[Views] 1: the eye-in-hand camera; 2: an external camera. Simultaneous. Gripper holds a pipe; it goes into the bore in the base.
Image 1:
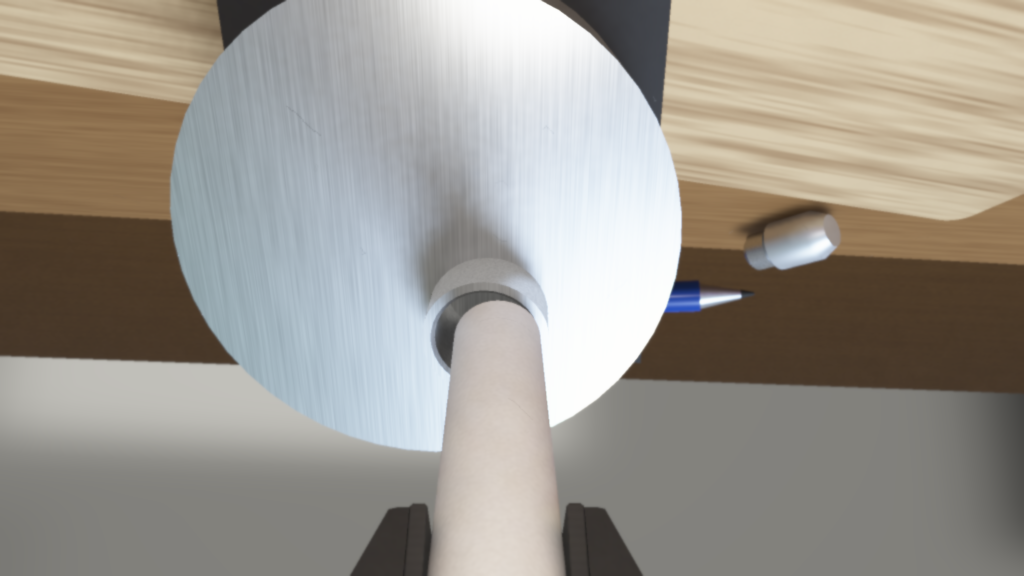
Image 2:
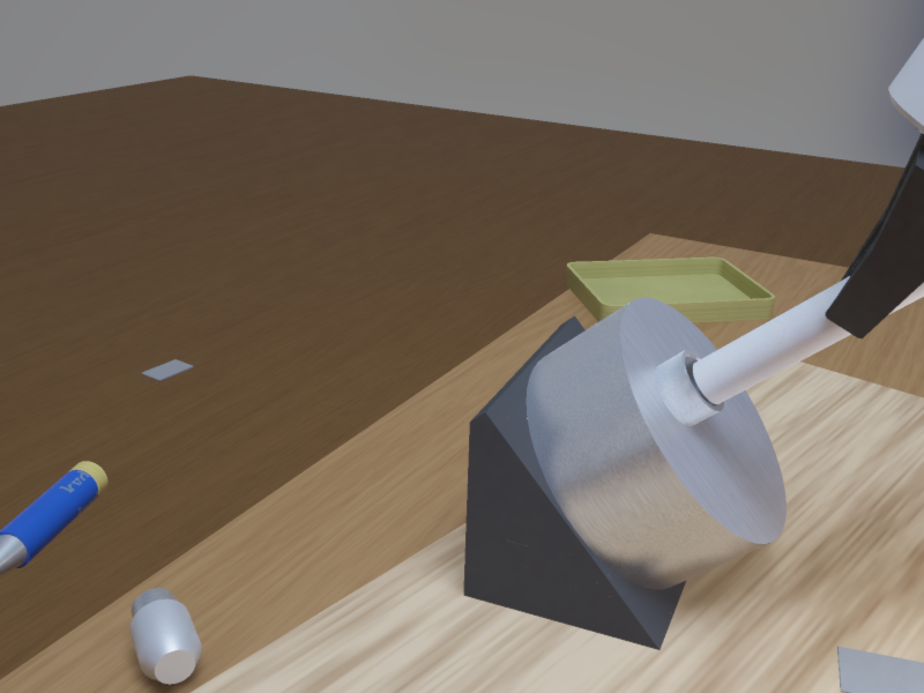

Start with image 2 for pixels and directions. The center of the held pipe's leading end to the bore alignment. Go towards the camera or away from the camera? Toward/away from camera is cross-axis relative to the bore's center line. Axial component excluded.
away
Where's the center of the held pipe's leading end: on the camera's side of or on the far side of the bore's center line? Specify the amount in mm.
2.4 mm to the camera's side
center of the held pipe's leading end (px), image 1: (497, 339)
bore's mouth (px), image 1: (485, 340)
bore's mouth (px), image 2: (703, 380)
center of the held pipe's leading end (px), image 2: (707, 383)
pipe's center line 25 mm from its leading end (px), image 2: (762, 353)
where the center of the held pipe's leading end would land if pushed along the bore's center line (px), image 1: (498, 335)
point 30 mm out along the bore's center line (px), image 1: (475, 421)
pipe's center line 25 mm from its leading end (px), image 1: (497, 405)
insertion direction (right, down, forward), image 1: [0.03, -0.42, 0.91]
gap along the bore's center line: 1.8 mm
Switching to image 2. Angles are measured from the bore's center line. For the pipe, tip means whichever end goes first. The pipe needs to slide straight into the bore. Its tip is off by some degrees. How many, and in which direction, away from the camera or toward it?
2 degrees, away from the camera.
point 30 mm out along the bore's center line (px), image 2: (769, 343)
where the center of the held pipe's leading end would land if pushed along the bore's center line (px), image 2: (703, 385)
